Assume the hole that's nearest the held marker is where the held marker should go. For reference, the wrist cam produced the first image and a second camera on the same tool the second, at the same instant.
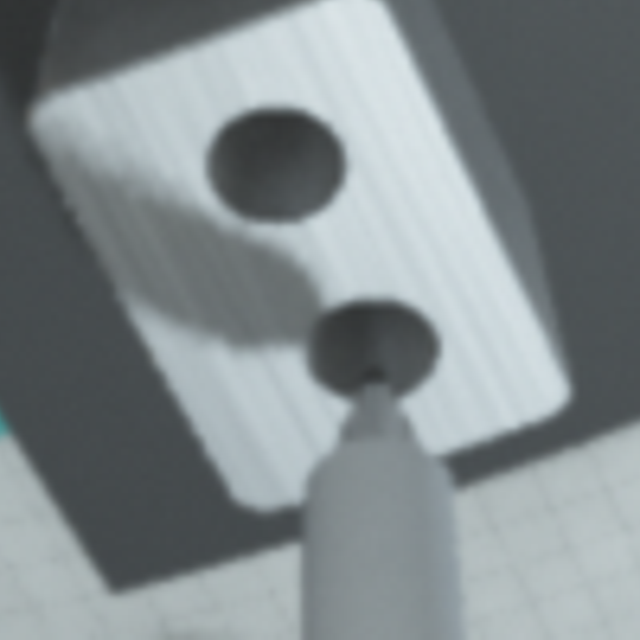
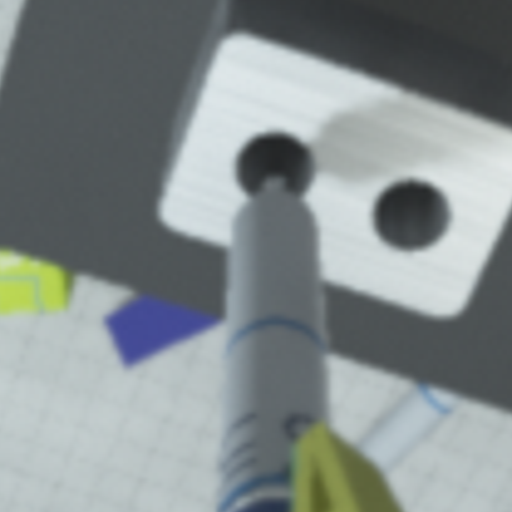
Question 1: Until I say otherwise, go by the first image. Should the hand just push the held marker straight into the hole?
Yes. It's lined up and straight, so push it straight in.

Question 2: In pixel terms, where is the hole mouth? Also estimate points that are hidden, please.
(372, 351)

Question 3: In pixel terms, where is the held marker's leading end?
(374, 369)

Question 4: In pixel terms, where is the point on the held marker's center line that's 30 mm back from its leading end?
(380, 569)

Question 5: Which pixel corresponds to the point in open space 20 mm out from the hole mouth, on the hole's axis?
(382, 475)

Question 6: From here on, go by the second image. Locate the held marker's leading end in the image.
(274, 177)

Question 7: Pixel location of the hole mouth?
(274, 169)

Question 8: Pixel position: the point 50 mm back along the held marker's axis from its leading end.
(275, 334)

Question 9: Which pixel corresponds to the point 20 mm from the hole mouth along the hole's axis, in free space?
(272, 225)

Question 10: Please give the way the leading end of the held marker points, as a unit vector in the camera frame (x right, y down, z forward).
[0.00, -0.55, 0.84]

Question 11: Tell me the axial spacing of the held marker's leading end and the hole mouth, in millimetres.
3 mm

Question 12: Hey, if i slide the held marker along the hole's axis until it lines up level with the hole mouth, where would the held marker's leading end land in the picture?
(274, 169)

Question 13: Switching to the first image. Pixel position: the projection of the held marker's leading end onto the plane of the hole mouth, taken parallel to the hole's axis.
(373, 351)

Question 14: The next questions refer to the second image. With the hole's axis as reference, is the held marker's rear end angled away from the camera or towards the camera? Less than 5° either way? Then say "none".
none
